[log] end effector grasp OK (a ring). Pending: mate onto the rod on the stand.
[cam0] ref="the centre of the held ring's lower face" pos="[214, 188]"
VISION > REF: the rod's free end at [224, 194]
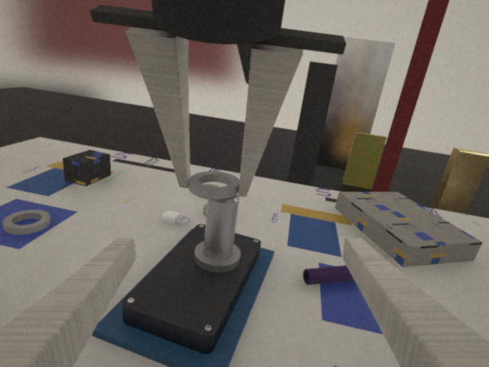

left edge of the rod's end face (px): [211, 192]
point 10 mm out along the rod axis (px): [225, 182]
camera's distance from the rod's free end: 24.6 cm
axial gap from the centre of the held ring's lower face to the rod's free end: 4.3 mm
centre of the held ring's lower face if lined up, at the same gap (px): [224, 189]
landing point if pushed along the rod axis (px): [213, 193]
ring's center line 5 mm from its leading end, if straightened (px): [214, 182]
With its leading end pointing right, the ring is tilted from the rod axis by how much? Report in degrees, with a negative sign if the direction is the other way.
3
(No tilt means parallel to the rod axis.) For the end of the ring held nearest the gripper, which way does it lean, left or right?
left
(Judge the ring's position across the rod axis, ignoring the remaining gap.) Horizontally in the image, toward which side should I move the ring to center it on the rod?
The right.
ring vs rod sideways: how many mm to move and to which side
8.1 mm, right
